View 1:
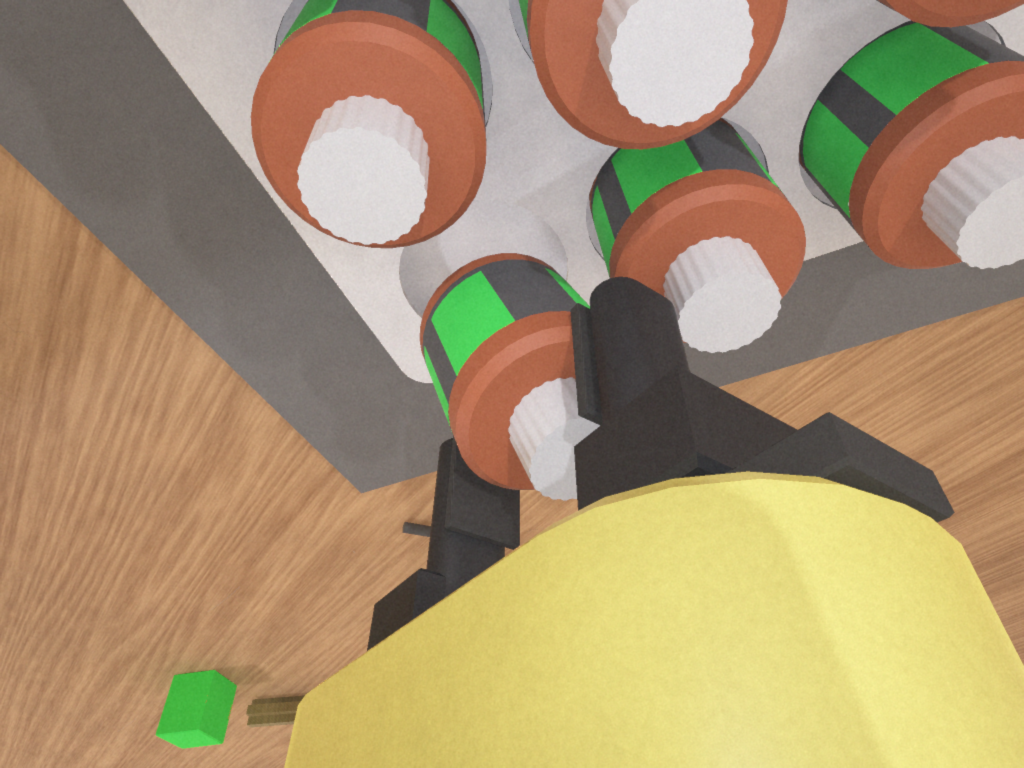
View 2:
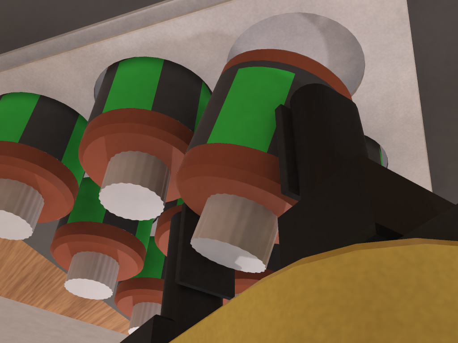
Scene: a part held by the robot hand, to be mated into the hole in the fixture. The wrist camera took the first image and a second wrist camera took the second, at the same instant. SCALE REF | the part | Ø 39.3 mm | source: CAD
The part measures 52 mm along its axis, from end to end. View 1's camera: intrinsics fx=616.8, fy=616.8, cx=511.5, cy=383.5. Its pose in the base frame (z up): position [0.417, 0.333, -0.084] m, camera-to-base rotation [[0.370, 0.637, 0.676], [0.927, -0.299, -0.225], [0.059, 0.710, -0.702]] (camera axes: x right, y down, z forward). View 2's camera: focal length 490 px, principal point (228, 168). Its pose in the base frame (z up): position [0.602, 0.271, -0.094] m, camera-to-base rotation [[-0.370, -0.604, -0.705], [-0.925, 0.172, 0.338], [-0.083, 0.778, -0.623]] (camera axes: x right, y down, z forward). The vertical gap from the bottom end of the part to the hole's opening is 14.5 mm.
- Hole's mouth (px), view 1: (484, 276)
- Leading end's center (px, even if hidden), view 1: (497, 326)
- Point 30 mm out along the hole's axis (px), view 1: (488, 356)
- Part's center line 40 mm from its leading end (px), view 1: (556, 420)
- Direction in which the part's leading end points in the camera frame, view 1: [-0.31, -0.53, 0.79]
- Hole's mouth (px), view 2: (294, 72)
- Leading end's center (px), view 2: (286, 92)
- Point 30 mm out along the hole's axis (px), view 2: (294, 143)
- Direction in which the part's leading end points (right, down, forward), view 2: [0.33, -0.84, 0.43]
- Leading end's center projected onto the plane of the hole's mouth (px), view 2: (287, 60)
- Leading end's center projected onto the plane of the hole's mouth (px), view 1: (494, 290)
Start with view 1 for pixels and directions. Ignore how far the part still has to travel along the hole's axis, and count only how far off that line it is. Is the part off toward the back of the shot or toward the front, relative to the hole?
Toward the back
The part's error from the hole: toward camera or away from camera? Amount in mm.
Away from camera, 4 mm.
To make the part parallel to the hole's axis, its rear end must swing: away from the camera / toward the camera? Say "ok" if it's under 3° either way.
Away
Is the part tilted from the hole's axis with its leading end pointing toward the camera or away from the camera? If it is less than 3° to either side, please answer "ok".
Away
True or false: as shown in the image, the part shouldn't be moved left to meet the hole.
False
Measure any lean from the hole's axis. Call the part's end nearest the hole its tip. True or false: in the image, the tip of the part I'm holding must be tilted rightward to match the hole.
True
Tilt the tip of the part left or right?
Right
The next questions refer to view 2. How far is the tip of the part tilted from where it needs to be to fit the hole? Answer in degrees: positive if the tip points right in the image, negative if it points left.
+16°
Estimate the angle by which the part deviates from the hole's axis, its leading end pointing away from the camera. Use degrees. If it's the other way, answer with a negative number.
-10
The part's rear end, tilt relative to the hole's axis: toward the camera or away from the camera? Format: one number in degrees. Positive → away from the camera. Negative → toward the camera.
10
